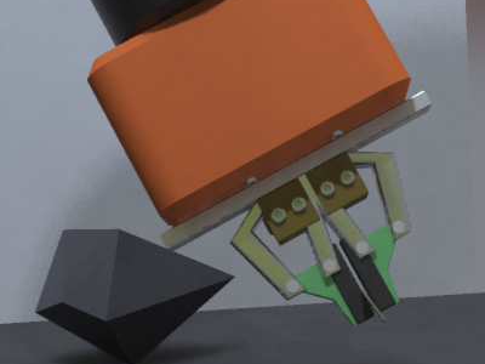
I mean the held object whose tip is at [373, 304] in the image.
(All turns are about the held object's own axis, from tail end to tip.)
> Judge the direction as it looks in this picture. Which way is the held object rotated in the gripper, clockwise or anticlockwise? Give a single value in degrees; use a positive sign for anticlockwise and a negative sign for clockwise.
8
